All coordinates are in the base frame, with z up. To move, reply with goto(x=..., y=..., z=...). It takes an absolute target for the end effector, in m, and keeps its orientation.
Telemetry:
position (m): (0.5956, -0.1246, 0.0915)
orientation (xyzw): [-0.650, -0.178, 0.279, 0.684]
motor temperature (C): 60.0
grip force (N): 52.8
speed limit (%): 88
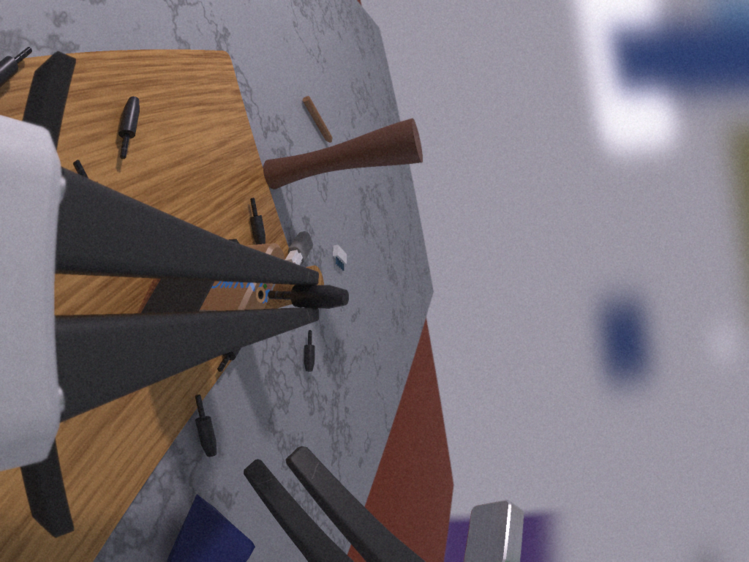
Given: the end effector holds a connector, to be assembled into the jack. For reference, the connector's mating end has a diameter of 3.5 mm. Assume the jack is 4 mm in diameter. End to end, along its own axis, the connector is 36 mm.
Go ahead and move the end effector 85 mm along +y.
goto(x=0.5956, y=-0.0396, z=0.0915)

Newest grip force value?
52.8 N
